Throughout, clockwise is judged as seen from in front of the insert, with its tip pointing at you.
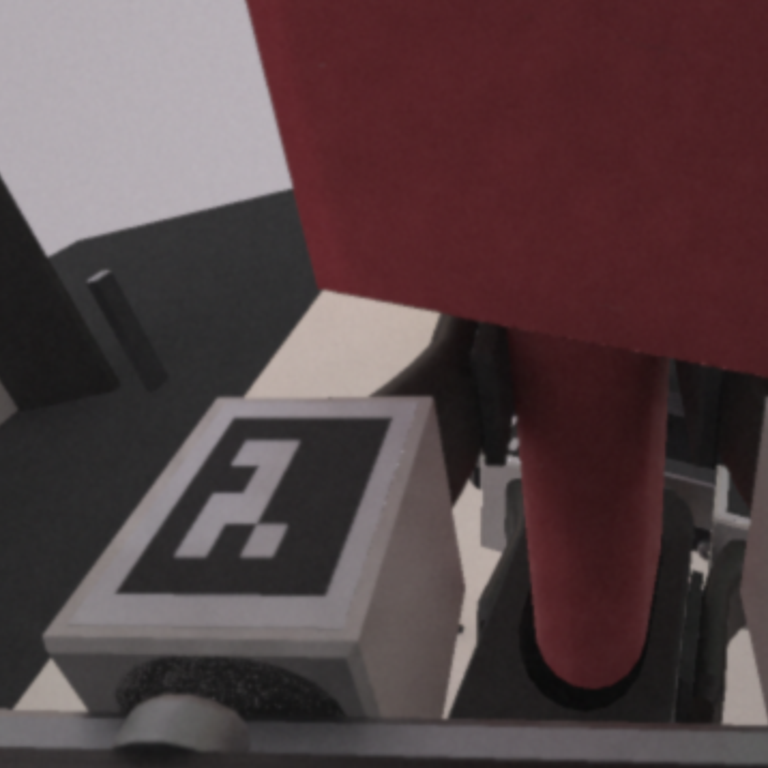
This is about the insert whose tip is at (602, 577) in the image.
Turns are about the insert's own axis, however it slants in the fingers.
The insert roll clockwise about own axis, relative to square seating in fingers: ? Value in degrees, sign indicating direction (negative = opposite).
-16
